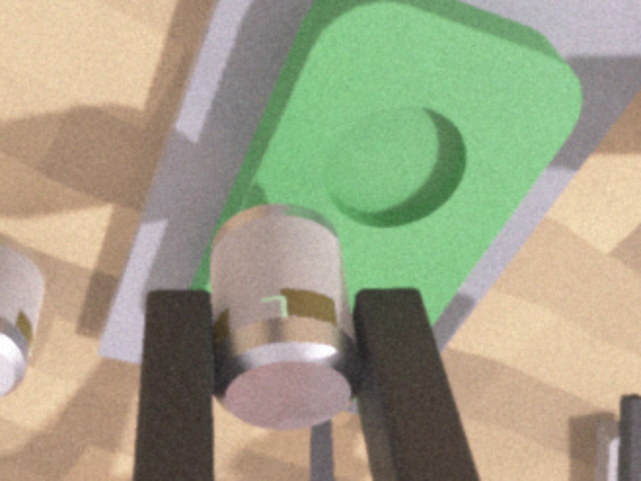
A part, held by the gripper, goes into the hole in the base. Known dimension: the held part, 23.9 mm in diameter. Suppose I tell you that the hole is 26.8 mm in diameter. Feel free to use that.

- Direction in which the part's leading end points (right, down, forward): [0.00, -0.78, 0.63]
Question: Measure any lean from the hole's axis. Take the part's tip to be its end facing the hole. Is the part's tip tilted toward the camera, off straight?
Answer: Yes.
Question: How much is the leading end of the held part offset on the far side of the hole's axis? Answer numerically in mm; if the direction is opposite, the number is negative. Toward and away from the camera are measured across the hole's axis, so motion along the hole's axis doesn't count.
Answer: 1.2
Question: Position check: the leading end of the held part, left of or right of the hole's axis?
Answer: Left
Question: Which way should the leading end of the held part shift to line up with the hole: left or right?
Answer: Right
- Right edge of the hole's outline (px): (466, 152)
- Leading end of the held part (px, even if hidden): (274, 243)
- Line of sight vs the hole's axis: 34°
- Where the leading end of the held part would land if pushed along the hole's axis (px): (270, 206)
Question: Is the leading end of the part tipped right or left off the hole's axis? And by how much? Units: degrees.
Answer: 2° right
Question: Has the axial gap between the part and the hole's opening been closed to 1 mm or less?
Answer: No
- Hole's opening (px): (395, 170)
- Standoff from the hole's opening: 12.2 mm
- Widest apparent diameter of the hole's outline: 146 px
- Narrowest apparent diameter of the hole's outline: 116 px
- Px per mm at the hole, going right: 5.4
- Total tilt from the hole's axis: 9°
